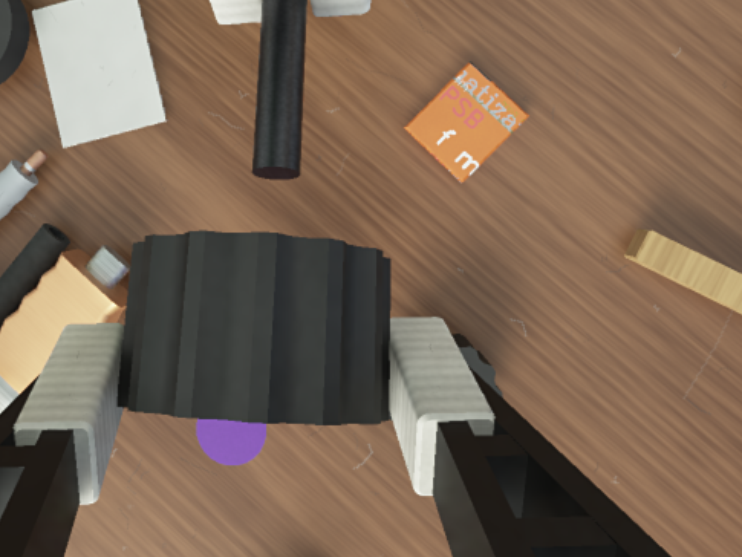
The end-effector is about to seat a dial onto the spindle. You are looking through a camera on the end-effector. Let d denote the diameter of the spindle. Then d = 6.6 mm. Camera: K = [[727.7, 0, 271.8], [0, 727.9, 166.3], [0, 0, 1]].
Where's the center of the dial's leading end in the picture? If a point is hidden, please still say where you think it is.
(261, 253)
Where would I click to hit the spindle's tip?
(276, 173)
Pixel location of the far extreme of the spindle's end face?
(275, 179)
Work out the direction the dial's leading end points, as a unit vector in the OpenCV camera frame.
[0.05, -0.96, 0.26]
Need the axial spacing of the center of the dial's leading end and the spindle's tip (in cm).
1.05
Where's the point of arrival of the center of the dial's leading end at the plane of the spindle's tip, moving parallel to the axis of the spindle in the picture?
(265, 180)
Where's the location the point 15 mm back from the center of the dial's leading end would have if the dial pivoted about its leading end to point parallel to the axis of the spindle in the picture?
(255, 366)
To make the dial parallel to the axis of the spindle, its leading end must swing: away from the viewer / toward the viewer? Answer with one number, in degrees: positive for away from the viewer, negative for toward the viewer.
1
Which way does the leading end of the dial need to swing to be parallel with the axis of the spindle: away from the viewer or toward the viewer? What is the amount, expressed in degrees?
1° away
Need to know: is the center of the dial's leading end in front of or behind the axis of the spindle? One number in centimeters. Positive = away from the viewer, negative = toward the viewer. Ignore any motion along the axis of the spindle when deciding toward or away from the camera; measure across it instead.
0.41
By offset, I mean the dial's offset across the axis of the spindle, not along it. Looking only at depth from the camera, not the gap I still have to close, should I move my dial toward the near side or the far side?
Toward the near side.
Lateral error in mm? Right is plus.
-1.4 mm
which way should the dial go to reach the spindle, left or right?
right
